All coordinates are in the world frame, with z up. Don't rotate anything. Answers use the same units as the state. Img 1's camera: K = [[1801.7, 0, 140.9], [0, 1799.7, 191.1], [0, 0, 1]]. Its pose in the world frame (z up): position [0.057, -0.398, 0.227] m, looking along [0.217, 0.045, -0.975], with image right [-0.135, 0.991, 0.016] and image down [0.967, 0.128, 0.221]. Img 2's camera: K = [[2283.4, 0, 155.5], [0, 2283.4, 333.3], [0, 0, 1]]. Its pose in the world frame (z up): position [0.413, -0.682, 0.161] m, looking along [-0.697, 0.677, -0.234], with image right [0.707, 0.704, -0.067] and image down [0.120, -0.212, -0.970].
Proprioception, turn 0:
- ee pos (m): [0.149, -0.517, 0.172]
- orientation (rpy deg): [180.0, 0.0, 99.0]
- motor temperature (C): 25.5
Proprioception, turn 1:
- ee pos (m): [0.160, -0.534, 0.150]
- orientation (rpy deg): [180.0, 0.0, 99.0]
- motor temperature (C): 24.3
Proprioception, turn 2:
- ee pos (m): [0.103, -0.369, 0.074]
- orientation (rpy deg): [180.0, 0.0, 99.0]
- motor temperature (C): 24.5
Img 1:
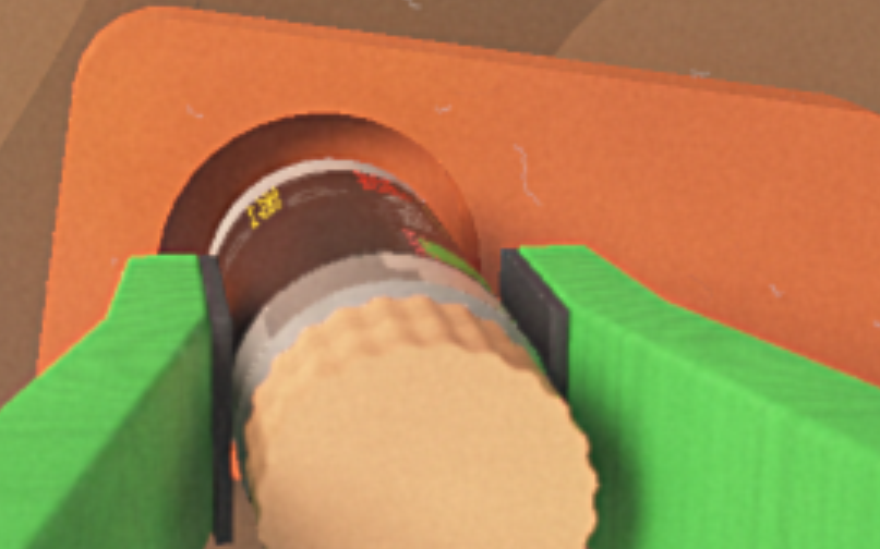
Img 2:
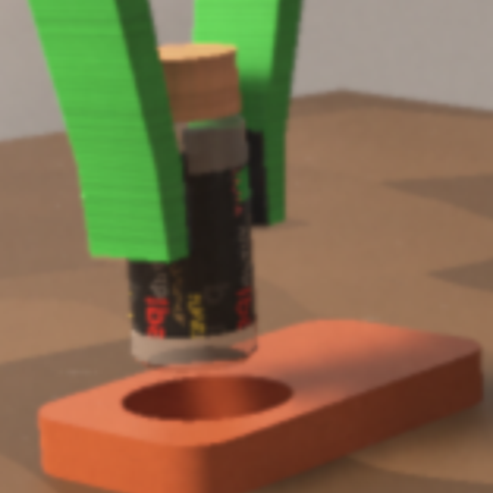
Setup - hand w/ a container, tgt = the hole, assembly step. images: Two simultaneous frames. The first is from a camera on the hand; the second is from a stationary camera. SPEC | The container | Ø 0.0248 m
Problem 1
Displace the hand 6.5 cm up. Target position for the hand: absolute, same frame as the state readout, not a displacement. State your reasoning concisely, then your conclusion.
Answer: Now at [0.103, -0.369, 0.074]
Move by [0.000, 0.000, 0.065]
x: 0.103 + 0.000 = 0.103
y: -0.369 + 0.000 = -0.369
z: 0.074 + 0.065 = 0.139
Final answer: [0.103, -0.369, 0.139]

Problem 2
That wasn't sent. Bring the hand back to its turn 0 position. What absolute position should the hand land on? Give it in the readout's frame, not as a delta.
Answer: [0.149, -0.517, 0.172]
